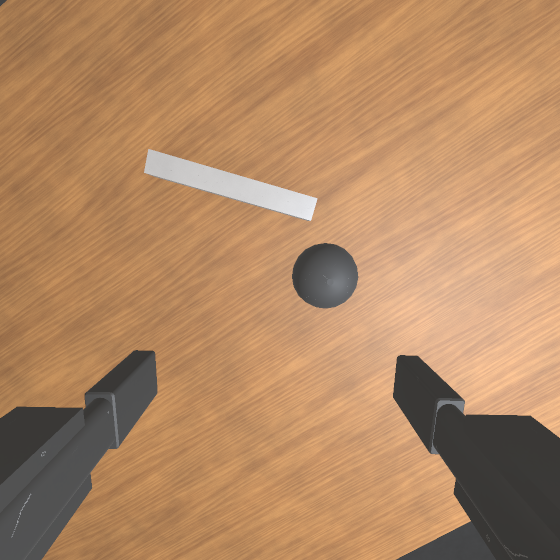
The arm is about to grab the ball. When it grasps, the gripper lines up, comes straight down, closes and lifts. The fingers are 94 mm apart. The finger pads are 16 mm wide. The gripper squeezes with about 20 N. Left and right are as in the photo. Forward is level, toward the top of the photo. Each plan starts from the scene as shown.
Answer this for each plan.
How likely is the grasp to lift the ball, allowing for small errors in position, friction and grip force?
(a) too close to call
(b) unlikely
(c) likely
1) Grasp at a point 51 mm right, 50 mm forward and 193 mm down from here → b
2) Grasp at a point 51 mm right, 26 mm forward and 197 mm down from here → a
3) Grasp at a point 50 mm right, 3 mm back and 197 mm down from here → c
